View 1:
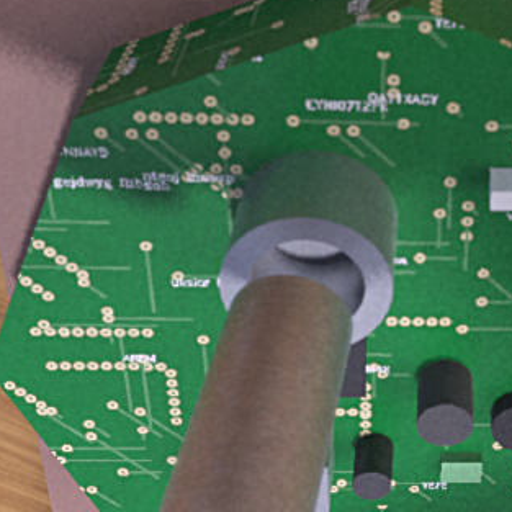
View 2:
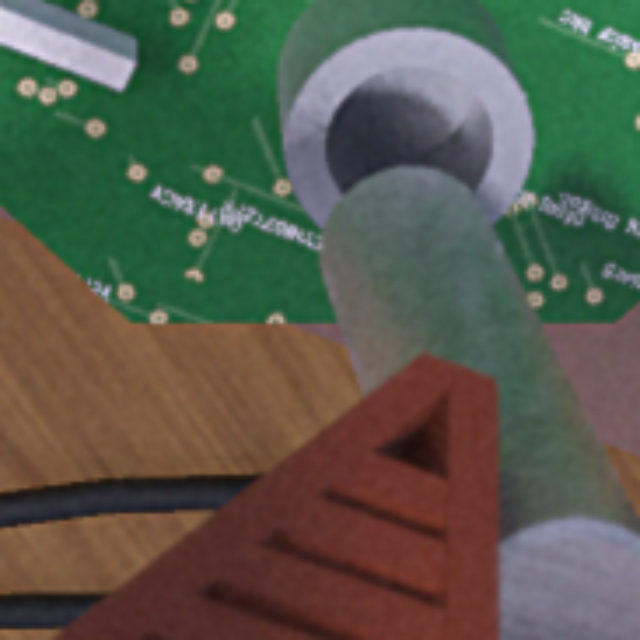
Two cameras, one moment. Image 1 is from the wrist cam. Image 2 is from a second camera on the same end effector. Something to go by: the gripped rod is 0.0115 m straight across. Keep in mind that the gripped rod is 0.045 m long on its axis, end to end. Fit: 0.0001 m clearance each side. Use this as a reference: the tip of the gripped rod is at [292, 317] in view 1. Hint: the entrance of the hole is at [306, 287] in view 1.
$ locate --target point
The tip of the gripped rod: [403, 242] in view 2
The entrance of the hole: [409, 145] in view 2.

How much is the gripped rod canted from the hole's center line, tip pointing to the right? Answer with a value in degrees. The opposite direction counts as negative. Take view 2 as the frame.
-5

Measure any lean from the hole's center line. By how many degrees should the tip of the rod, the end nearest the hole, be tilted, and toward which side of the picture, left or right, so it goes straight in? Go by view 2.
5° to the right

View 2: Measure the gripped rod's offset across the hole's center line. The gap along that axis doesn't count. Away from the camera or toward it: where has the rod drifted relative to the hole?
Away from it

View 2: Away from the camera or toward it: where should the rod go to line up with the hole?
Toward it

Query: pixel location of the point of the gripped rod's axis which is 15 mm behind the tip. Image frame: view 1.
[257, 443]

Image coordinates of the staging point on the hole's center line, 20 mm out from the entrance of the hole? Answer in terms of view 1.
[282, 434]

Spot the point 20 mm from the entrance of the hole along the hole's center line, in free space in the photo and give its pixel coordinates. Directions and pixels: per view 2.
[439, 276]

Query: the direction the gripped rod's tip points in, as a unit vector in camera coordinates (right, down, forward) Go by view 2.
[-0.22, -0.35, 0.91]

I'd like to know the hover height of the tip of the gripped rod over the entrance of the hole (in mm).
9

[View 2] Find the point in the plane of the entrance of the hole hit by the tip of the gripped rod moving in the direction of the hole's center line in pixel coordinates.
[392, 188]

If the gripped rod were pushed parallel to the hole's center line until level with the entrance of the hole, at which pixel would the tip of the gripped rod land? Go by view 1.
[302, 260]
